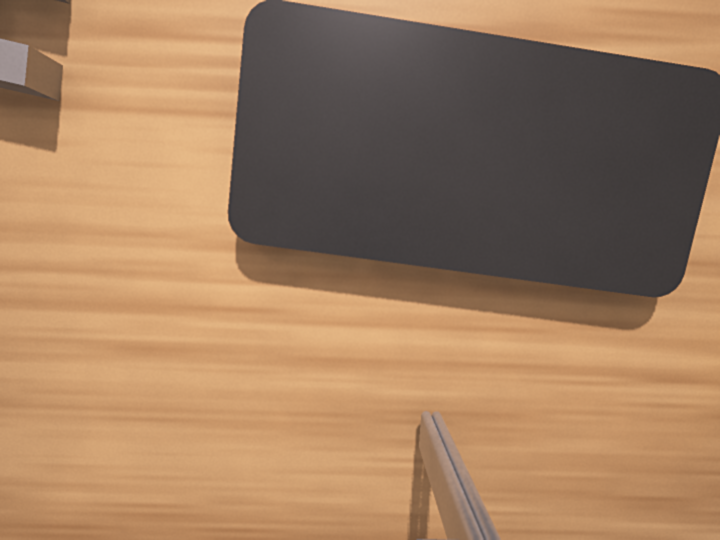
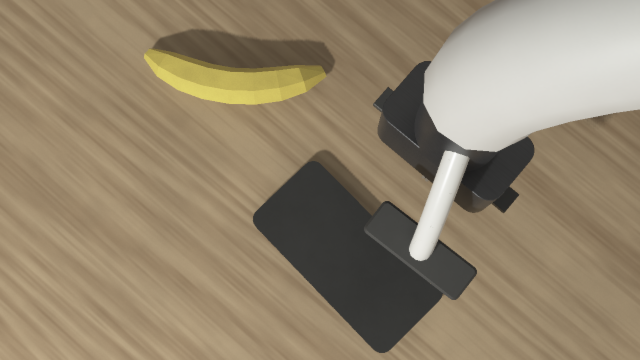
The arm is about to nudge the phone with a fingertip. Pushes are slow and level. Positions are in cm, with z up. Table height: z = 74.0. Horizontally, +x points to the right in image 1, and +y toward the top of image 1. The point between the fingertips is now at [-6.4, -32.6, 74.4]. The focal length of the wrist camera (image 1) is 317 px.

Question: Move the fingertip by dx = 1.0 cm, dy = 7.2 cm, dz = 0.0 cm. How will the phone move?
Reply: It slides along with almost no turn.

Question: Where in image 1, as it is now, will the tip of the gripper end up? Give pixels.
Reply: [468, 212]

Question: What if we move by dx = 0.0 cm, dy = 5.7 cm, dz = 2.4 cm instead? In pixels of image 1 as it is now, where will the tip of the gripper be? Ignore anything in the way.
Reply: [458, 268]
